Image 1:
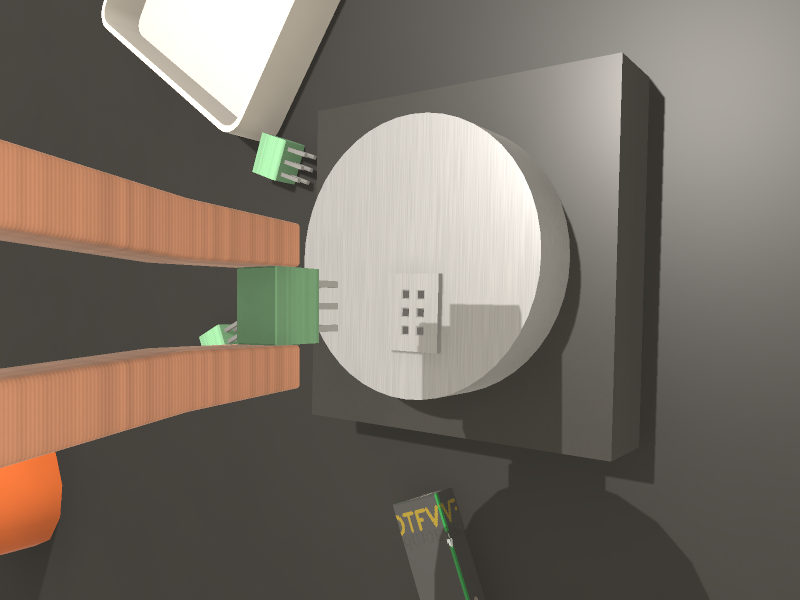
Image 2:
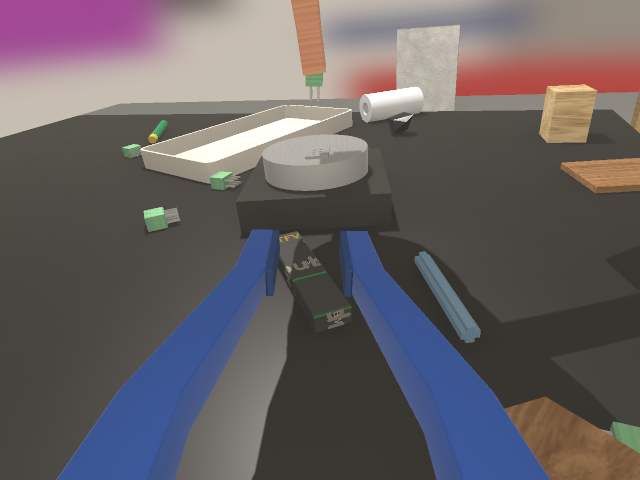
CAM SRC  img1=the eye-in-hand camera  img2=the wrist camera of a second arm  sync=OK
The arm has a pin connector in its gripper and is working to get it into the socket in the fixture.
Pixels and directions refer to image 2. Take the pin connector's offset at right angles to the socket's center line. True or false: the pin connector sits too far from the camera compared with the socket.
True

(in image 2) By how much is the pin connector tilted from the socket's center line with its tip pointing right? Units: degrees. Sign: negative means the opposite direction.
-4

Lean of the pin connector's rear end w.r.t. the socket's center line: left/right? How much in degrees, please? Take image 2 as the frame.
Right, 4°

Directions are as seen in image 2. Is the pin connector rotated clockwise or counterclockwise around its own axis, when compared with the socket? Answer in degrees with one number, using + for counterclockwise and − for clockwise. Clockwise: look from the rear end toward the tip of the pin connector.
+2

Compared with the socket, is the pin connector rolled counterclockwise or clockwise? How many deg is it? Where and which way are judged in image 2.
Counterclockwise, 2°

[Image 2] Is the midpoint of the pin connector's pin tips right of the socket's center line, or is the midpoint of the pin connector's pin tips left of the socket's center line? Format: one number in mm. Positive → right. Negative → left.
+1.0
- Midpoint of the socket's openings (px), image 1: (412, 312)
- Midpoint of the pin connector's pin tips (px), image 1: (326, 306)
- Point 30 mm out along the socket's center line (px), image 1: (342, 312)
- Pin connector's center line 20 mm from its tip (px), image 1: (269, 305)
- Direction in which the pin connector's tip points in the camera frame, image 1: [0.53, 0.00, 0.85]
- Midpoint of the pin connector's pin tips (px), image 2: (314, 99)
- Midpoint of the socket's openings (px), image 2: (317, 151)
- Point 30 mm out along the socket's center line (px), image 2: (314, 109)
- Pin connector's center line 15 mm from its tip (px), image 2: (314, 76)
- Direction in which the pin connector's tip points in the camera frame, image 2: [0.00, 0.88, 0.47]
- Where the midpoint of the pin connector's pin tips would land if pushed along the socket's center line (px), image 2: (318, 150)
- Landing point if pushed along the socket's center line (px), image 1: (415, 307)

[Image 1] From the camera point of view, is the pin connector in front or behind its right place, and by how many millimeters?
In front, 0.9 mm

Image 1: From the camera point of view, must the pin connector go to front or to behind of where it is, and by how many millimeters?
To behind, 0.9 mm

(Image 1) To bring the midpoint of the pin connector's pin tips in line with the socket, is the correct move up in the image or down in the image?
Down

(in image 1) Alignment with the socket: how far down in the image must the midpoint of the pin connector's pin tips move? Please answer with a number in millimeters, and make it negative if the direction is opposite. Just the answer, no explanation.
+1.6

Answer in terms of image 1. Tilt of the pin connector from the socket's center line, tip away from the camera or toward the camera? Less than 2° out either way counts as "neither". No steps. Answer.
Away

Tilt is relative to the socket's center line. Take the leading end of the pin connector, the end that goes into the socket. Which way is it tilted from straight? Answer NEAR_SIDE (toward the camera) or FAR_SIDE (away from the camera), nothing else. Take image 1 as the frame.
FAR_SIDE
